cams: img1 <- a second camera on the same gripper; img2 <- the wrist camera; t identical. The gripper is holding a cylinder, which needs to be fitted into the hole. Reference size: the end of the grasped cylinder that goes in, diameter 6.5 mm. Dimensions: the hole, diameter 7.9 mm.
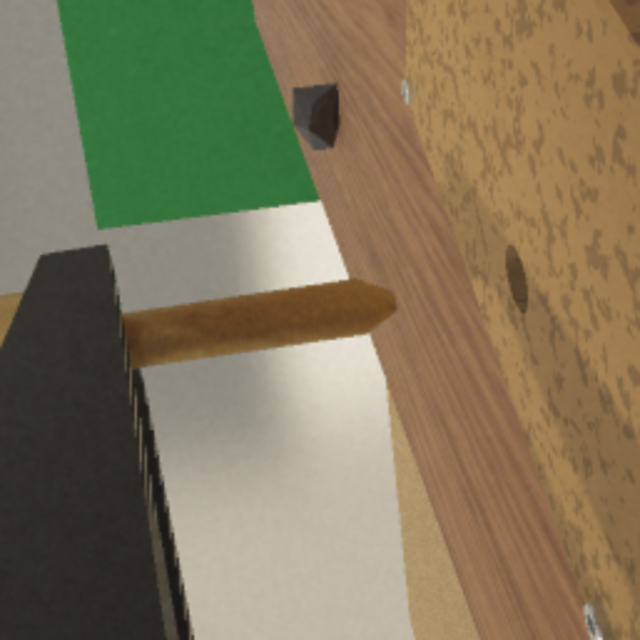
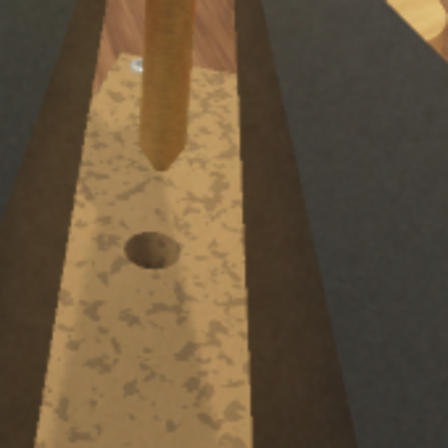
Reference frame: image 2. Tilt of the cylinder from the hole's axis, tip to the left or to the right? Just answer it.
right
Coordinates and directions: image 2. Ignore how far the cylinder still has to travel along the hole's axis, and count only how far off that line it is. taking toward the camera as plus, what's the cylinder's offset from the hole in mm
+1.3 mm
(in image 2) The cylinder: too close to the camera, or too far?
Too close
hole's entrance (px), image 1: (516,278)
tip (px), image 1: (394,301)
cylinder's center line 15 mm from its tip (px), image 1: (266,320)
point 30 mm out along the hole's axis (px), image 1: (259,309)
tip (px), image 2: (160,167)
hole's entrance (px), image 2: (152,250)
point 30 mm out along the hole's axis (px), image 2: (171,58)
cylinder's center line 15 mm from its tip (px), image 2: (166,67)
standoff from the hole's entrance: 14.3 mm
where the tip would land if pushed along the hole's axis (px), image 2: (152,256)
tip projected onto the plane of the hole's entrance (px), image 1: (520,286)
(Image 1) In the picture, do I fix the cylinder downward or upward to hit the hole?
Fix it upward in the picture.
